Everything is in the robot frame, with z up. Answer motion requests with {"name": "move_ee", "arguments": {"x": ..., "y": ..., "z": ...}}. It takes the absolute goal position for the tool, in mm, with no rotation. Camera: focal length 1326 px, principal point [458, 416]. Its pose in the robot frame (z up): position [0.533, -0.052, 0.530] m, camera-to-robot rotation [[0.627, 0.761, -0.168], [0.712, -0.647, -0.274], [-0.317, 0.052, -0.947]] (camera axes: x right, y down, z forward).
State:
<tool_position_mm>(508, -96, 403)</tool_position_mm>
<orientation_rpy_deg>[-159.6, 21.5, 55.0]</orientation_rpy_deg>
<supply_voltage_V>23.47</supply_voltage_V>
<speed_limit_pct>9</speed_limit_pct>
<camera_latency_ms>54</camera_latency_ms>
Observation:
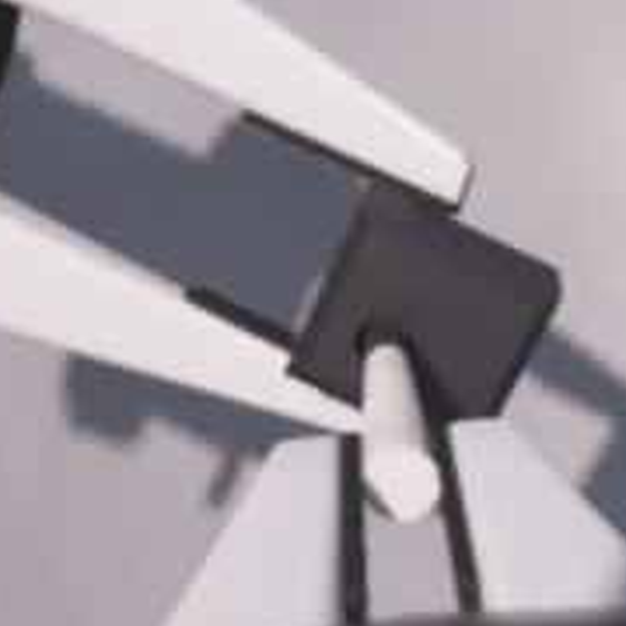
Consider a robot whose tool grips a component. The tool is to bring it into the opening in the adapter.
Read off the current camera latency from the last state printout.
54 ms

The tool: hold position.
{"name": "move_ee", "arguments": {"x": 508, "y": -96, "z": 403}}

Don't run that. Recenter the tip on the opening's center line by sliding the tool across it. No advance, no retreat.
{"name": "move_ee", "arguments": {"x": 508, "y": -98, "z": 403}}
